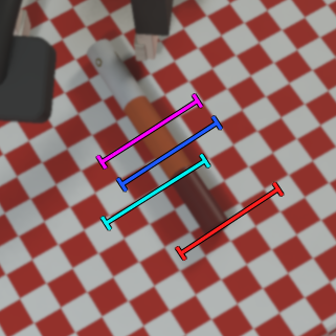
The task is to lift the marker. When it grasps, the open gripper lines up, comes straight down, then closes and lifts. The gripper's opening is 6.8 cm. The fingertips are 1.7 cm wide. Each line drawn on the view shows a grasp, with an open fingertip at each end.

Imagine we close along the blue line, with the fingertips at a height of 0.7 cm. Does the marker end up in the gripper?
Yes.
